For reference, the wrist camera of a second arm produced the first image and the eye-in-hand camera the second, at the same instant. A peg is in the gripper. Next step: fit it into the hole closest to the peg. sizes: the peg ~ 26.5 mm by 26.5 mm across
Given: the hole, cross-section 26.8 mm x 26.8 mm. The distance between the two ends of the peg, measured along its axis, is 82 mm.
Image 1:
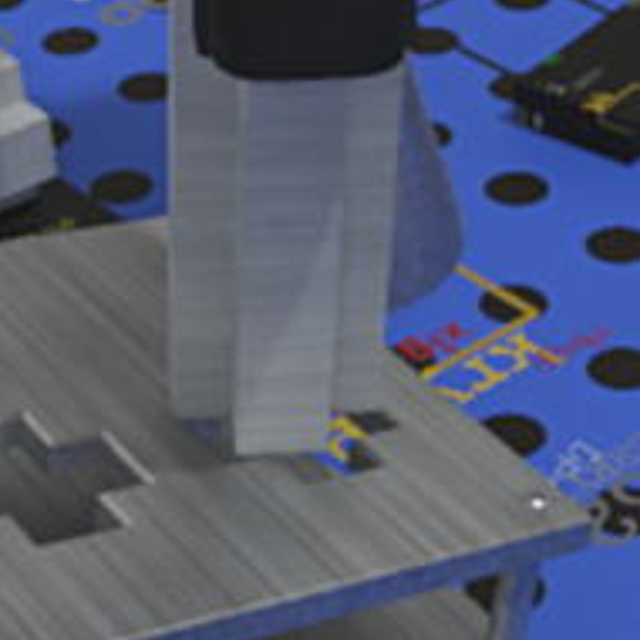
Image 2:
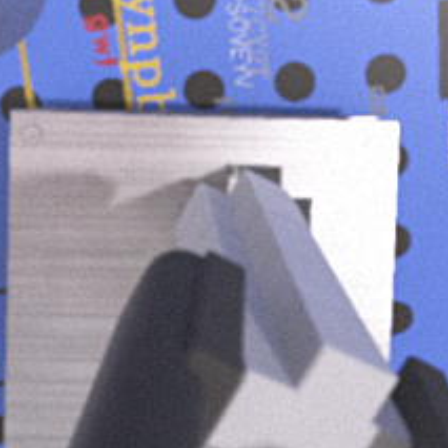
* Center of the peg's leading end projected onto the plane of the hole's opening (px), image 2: (237,225)
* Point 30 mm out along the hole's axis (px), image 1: (321,215)
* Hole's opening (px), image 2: (253,223)
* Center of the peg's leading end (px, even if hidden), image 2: (237,227)
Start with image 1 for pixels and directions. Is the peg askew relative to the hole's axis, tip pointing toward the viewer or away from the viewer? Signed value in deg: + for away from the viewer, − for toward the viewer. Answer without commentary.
+11
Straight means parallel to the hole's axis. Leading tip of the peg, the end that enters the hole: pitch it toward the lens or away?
Toward the lens
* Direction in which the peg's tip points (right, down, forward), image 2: [-0.14, -0.24, 0.96]
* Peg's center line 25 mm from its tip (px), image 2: (252,270)
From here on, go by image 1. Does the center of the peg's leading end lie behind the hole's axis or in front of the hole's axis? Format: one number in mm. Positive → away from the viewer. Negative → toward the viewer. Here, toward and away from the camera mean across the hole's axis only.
+3
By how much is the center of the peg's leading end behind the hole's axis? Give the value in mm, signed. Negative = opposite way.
+3
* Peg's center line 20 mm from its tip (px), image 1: (276,266)
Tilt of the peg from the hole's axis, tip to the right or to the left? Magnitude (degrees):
Right, 5°
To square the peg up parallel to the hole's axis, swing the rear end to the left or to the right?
Right
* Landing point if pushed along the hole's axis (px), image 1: (269,407)
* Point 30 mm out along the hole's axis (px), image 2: (260,247)
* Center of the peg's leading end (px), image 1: (272,387)
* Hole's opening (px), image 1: (287,421)
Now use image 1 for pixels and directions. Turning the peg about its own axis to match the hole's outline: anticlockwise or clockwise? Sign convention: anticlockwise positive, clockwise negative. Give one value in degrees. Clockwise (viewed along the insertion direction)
+27
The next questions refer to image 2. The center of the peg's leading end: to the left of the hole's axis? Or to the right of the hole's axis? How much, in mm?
Left, 4 mm
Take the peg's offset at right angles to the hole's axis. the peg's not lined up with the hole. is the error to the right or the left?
to the left
